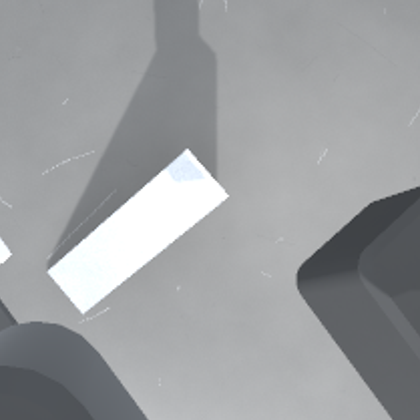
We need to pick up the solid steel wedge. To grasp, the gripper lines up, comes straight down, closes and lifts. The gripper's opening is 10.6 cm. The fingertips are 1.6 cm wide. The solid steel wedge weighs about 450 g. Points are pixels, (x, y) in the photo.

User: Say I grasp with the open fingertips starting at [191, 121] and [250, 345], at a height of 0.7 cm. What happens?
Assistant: It's held firmly, and lifts cleanly.
